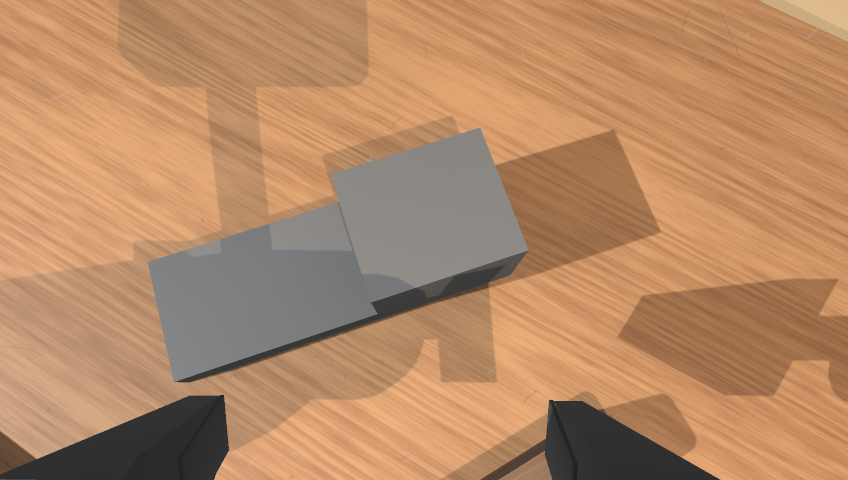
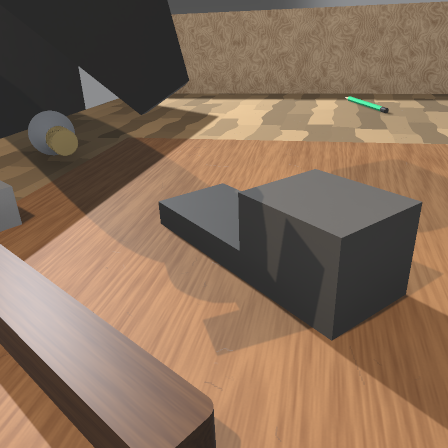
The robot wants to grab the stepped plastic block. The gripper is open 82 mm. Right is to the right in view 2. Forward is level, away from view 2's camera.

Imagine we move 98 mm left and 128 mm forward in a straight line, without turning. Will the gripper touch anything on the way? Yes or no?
No
